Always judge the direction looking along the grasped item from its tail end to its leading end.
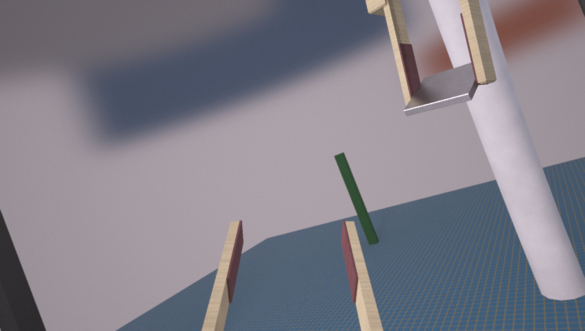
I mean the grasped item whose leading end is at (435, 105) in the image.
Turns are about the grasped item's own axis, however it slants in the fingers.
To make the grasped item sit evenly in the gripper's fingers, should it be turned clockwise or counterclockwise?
clockwise
